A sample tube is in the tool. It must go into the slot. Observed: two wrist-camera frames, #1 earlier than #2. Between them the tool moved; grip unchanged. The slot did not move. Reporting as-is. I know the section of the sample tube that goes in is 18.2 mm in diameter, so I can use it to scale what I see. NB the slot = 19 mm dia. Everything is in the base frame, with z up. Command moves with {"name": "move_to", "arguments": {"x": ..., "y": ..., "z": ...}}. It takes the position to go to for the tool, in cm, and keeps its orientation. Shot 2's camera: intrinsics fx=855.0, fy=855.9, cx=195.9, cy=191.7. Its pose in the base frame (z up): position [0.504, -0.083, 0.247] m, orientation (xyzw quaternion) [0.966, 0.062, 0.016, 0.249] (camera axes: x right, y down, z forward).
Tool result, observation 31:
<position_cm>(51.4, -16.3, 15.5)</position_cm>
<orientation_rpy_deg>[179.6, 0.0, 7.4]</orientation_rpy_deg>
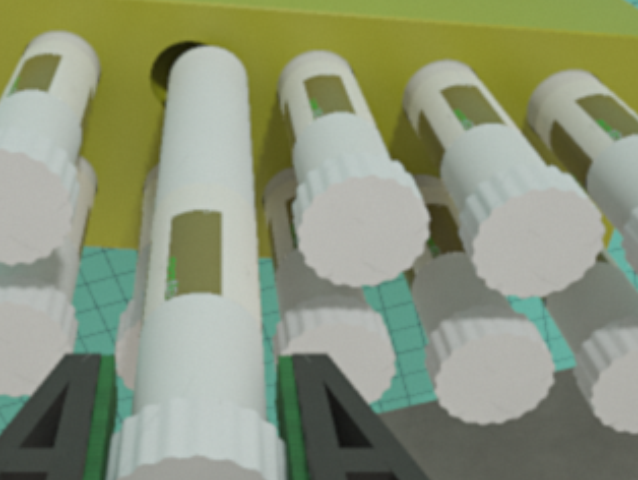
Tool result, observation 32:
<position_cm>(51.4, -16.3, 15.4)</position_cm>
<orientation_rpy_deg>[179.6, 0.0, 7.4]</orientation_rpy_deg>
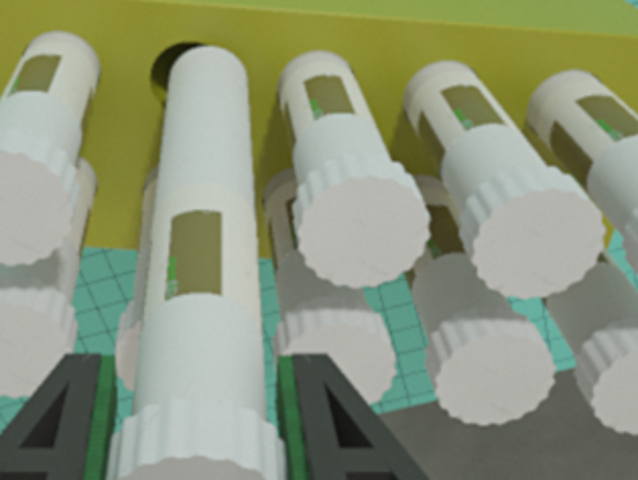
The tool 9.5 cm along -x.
{"name": "move_to", "arguments": {"x": 41.9, "y": -16.3, "z": 15.4}}
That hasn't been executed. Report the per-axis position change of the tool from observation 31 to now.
(0.0, 0.0, -0.1)
